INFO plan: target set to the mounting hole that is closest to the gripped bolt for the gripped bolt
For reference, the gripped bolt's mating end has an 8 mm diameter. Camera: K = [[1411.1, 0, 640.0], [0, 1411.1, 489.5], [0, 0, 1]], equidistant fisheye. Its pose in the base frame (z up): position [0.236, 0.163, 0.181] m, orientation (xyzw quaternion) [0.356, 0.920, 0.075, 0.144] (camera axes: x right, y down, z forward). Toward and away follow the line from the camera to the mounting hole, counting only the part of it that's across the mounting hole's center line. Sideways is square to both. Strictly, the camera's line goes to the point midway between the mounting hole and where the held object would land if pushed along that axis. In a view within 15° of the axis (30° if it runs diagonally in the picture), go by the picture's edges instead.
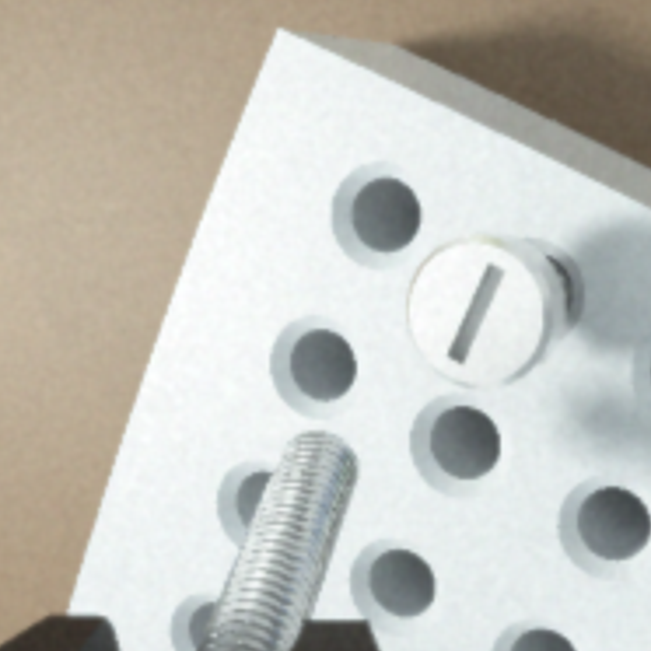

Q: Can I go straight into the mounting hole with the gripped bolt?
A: Not yet. Swing the gripped bolt's tail end 20 deg up in the image and 2 deg away from the camera, pivoting on its tip. Move the gripped bolt 5.7 mm down in the image and 3.0 mm towards the camera. Then push it straight in.
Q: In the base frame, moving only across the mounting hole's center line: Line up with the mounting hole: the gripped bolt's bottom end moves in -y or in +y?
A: +y
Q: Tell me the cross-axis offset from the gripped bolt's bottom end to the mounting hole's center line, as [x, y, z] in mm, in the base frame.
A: [-1.5, 6.3, 0.0]
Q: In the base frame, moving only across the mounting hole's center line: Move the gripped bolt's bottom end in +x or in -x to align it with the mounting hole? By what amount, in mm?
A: 1.5 mm -x
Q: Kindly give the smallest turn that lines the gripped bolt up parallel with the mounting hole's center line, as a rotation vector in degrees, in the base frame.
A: [20, -3, 0]
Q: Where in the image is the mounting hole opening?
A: (459, 446)
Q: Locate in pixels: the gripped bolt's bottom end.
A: (320, 463)
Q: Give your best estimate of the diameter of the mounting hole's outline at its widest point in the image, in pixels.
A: 76
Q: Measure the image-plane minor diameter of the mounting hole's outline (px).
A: 70
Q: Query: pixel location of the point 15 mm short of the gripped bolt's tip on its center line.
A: (288, 547)
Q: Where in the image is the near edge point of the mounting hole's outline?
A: (490, 428)
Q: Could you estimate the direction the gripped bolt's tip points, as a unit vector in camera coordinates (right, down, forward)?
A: [0.00, -0.51, 0.86]
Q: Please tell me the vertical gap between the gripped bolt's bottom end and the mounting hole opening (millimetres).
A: 25.1
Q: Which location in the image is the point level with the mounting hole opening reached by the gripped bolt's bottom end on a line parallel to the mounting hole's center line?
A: (413, 414)
